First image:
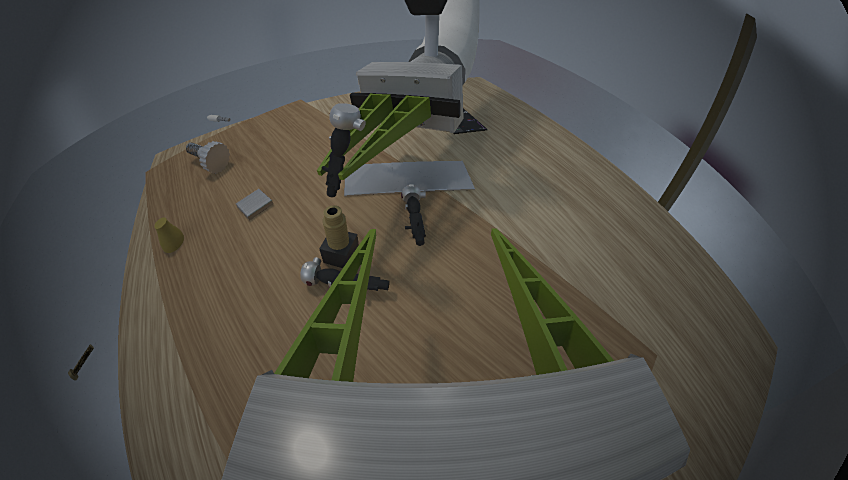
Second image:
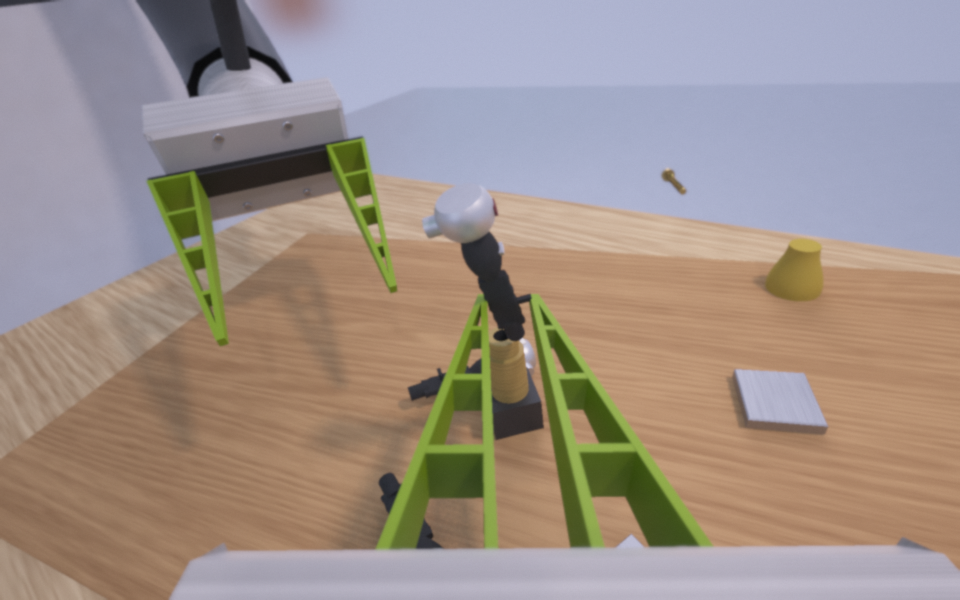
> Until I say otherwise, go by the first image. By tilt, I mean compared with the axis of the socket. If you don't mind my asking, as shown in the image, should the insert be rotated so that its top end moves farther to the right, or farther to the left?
Its top end should move 14° farther to the left.
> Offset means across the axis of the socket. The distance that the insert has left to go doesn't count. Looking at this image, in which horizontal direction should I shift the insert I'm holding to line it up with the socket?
To the left.
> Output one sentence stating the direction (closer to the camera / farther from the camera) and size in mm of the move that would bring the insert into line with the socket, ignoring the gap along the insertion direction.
Move it 10.5 mm closer to the camera.
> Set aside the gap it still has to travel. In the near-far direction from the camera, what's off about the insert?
It's too far from the camera.
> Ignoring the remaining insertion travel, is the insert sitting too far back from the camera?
Yes.
